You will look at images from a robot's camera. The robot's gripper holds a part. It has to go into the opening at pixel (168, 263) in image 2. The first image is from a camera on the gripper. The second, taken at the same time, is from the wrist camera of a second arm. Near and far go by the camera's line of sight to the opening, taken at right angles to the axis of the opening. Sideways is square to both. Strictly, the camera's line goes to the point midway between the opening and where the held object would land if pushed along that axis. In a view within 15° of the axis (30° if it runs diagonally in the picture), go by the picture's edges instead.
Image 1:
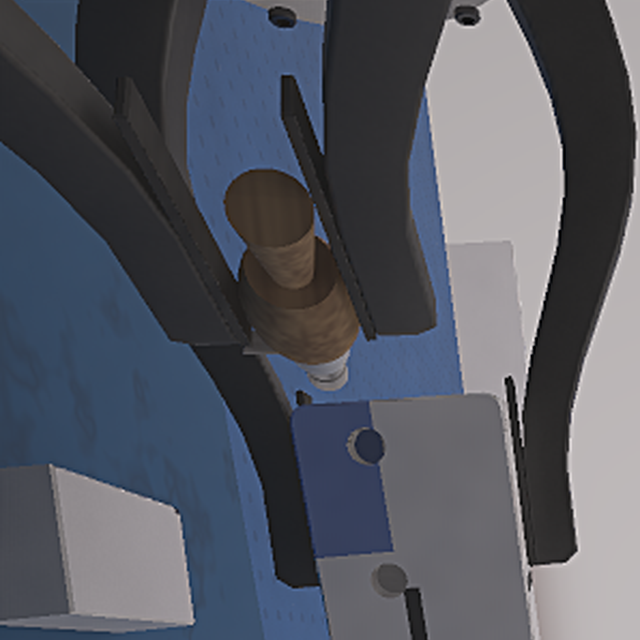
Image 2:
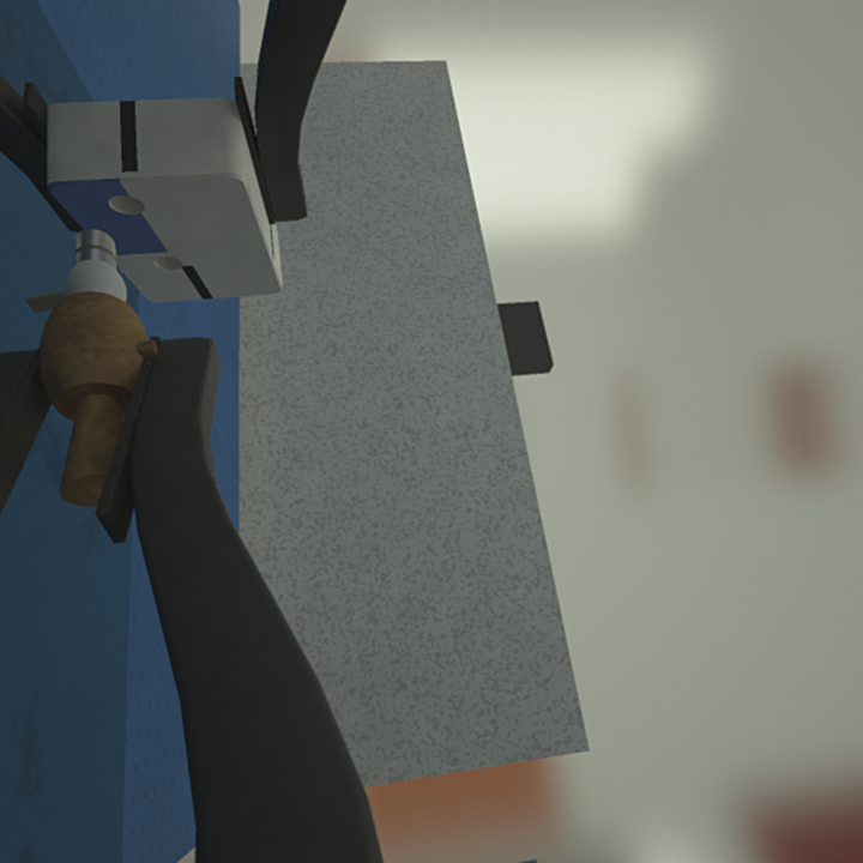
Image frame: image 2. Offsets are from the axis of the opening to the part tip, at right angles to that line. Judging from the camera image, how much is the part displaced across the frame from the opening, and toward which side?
12.3 mm toward the left
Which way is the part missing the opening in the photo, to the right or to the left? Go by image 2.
It's missing it to the left.
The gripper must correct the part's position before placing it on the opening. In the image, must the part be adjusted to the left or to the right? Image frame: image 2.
To the right
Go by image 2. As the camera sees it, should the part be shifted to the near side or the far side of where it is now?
the far side
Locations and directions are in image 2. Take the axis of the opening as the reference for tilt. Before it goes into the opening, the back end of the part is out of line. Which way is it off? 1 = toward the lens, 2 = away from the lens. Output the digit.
1
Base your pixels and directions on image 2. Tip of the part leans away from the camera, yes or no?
Yes
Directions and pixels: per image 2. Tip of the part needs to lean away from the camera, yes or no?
No
